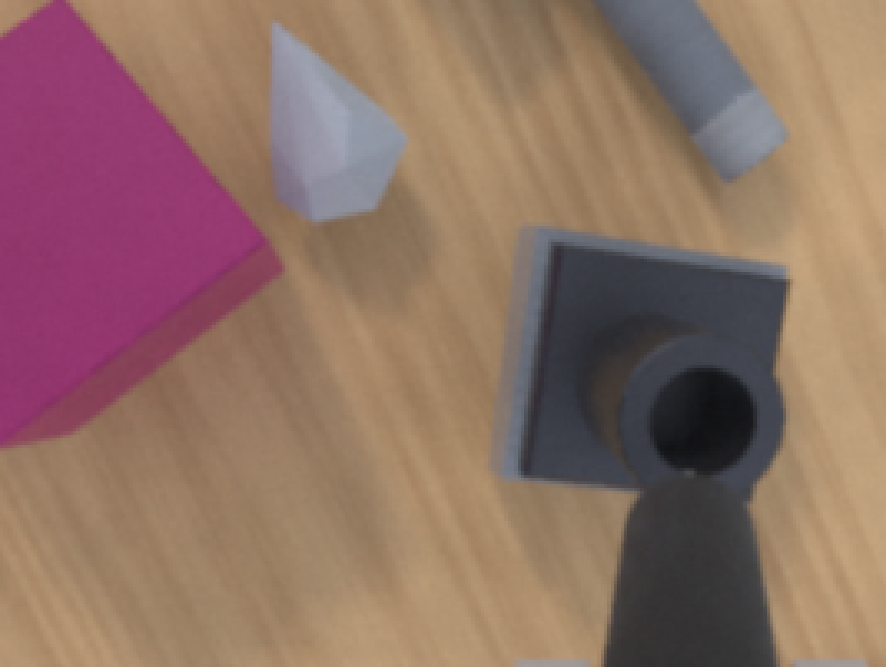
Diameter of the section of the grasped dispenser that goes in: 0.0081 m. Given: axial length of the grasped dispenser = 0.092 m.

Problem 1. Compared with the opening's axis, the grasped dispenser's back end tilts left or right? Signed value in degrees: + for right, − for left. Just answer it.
-14
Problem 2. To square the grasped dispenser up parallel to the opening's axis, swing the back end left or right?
right
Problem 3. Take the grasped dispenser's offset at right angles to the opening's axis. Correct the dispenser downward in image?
No
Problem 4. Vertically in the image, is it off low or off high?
Low
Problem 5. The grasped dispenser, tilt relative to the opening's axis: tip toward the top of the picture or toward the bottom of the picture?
up
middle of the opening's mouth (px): [703, 421]
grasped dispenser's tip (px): [688, 477]
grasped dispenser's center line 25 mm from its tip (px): [689, 543]
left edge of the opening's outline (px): [648, 423]
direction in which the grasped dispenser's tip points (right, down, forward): [0.03, -0.24, 0.97]
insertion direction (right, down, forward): [-0.22, -0.17, 0.96]
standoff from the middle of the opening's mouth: 3.4 mm
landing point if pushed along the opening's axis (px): [682, 472]
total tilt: 15°
